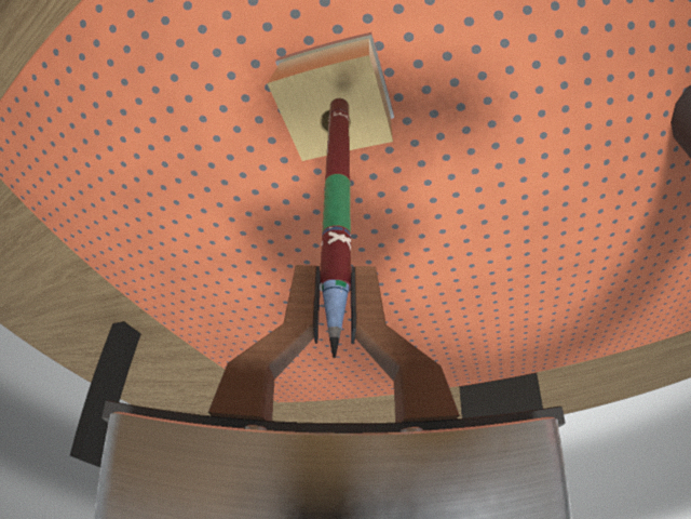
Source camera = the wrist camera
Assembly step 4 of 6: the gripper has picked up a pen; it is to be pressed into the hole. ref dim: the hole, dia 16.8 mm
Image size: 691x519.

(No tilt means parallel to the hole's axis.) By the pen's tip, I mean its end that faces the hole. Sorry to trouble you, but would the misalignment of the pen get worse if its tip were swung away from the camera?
No

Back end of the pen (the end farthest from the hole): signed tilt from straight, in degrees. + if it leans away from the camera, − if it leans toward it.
3°

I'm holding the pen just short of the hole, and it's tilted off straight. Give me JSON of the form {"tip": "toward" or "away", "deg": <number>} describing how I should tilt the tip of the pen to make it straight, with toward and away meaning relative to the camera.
{"tip": "away", "deg": 3}

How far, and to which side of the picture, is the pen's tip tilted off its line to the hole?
4° to the left

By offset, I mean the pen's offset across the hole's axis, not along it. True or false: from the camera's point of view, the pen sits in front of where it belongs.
True

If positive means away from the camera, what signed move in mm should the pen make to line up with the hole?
+18 mm

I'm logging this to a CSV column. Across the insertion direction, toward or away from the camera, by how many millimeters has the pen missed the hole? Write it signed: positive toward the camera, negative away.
18
